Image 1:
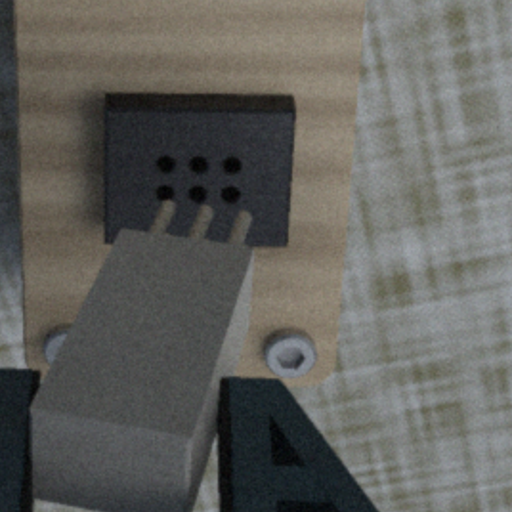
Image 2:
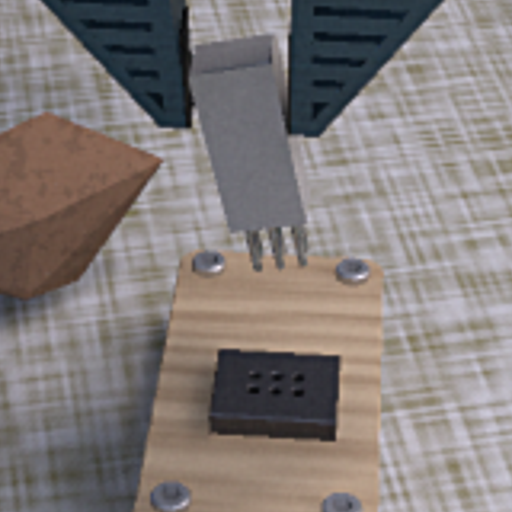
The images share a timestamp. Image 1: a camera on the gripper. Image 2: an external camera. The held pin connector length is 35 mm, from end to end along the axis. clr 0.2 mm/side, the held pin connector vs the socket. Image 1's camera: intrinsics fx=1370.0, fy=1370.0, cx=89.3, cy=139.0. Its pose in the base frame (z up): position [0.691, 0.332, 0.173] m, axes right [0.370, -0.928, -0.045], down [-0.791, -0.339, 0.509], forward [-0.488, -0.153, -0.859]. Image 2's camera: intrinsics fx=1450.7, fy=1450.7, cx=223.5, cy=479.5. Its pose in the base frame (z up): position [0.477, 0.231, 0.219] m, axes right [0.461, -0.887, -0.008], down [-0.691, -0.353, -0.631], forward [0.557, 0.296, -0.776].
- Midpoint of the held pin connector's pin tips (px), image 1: (205,228)
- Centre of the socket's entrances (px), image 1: (198,180)
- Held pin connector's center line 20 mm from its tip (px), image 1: (156,350)
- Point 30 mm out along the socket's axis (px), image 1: (207,333)
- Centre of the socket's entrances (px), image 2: (276,383)
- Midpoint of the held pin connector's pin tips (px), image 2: (281,259)
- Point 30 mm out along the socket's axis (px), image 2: (281,227)
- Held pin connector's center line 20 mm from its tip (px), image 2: (254,148)
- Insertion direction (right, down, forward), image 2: [0.00, 0.71, 0.71]
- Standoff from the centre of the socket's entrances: 20.4 mm
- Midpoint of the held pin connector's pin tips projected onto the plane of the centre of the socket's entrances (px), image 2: (278,362)
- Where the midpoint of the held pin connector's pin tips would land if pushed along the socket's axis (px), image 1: (199,136)

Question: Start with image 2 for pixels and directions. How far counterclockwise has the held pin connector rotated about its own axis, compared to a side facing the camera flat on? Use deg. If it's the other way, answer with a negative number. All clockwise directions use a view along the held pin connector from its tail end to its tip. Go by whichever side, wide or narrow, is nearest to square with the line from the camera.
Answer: -13

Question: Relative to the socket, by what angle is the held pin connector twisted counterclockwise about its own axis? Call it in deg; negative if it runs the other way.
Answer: -1

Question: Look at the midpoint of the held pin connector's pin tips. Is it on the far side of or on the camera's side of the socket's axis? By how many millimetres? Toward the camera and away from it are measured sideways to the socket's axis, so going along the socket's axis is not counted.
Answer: 5.2 mm to the far side

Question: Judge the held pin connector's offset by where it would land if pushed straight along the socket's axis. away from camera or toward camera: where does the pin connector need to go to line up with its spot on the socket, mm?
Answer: toward camera, 5.2 mm
